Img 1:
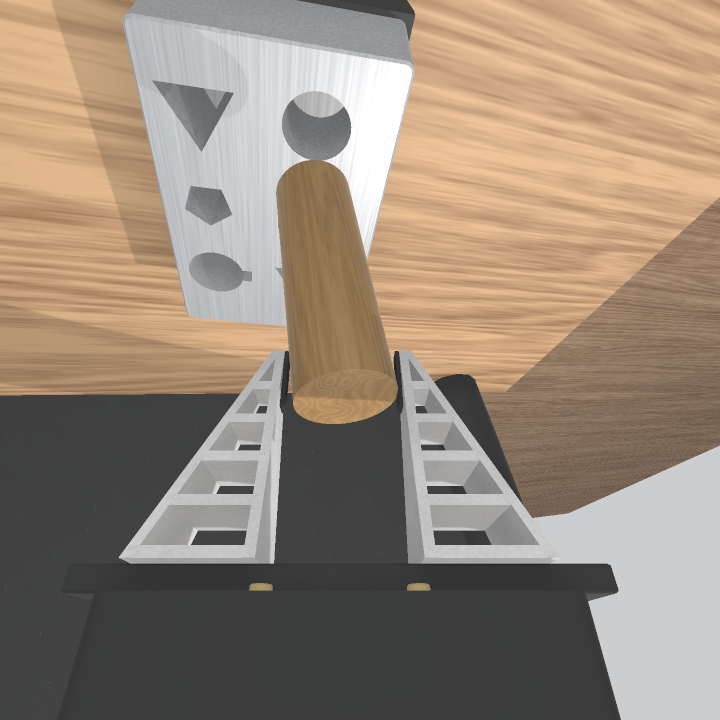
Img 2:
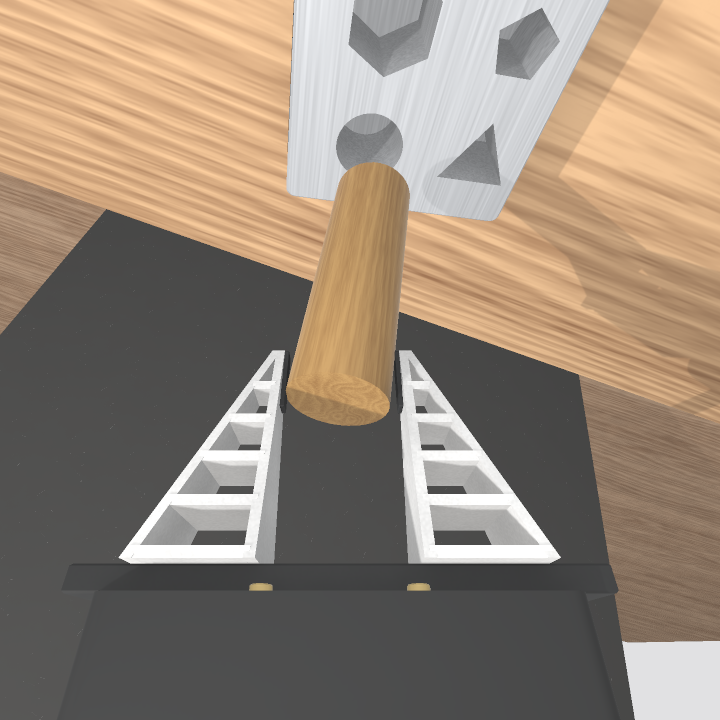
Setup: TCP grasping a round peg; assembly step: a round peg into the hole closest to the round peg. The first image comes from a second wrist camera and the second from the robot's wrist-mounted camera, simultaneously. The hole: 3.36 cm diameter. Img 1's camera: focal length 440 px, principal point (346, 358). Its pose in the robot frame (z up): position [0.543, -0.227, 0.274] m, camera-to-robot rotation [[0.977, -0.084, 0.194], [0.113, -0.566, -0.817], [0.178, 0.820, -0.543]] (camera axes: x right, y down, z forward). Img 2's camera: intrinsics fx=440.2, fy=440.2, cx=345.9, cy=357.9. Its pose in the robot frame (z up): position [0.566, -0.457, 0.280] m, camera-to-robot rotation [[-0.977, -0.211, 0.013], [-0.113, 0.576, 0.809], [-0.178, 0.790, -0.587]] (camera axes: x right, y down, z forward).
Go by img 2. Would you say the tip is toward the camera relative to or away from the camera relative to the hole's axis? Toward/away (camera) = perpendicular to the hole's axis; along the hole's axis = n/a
Toward

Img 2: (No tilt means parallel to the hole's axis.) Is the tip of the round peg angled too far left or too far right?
Too far right

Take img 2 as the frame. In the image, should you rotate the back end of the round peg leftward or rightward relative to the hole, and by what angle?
Rightward, 8°
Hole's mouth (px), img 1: (316, 128)
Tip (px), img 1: (313, 194)
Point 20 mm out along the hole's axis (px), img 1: (314, 150)
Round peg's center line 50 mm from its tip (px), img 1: (326, 275)
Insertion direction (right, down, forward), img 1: [0.00, -0.82, 0.57]
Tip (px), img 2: (373, 196)
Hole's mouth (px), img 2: (369, 147)
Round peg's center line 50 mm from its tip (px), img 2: (358, 278)
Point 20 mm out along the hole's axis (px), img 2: (370, 170)
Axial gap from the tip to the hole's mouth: 46.9 mm
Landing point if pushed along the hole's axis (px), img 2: (369, 139)
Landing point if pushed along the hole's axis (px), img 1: (317, 137)
